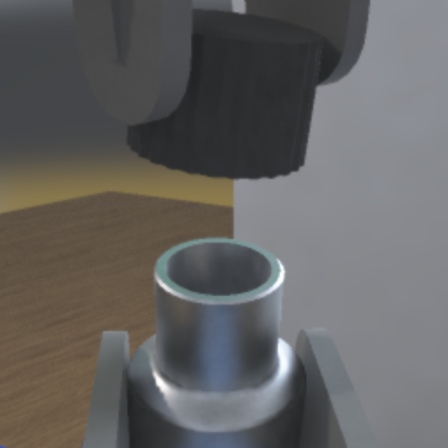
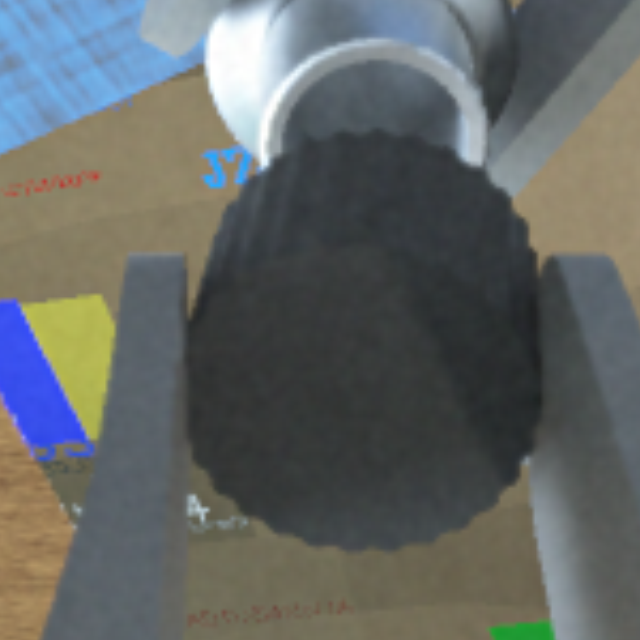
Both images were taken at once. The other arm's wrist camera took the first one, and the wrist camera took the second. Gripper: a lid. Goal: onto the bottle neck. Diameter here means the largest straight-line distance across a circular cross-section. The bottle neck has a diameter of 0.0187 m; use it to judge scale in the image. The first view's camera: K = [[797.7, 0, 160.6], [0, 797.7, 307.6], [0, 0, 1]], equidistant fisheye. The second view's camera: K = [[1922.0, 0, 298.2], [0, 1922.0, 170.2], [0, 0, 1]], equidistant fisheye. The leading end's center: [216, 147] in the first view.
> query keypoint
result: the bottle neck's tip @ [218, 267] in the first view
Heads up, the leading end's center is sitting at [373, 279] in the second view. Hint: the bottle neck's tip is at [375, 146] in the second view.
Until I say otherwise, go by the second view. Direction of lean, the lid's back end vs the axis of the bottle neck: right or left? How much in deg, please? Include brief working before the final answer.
Leading end at [373, 279]
10 mm back along its center line: [364, 349]
If it were straight, that would be at [382, 350]
The difference has a component of 17.3 px left
At about 14.41 px/mm, that's 17.3 / 14.41 = 1.2 mm
Its back end leans asin(1.2 / 10) = 7° that way, so its leading end points right
So: left, 7 degrees
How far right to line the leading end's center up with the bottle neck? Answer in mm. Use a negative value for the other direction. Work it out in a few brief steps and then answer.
Leading end at [373, 279], bottle neck at [375, 146]
Gap along the axis ≈ 17.3 mm
Pushed straight on, it lands at [361, 175]
Its miss has a component of 17.1 px left
Scale that way ≈ 12.25 px/mm
Offset = 17.1 / 12.25 = 1.4 mm
So: 1.4
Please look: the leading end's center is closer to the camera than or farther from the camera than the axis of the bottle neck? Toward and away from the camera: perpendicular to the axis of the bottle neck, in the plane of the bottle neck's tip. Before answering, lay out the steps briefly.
The second view: leading end at [373, 279], bottle neck at [375, 146]
The first view: leading end at [216, 147], bottle neck at [218, 267]
Let g be the gap along the axis, d the offset away from the second view's camera, and s the offset to the right in the second view
s ≈ -1.4 mm
In the second view it looks 9.7 mm out along the axis: 0.44 g + 0.9 d + 0.01 s = 9.7
In the first view it looks 16.3 mm out along the axis: 0.87 g + 0.36 d - 0.35 s = 16.3
Solving: g = 17.2 mm, d = 2.4 mm
So: farther
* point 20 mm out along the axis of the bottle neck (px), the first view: [221, 136]
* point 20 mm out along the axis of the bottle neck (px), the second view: [391, 267]
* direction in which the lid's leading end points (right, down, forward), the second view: [0.10, -0.44, 0.89]
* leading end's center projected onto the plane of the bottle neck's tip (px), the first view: [214, 258]
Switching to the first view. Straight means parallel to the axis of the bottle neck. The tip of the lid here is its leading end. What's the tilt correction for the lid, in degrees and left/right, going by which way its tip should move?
6° right
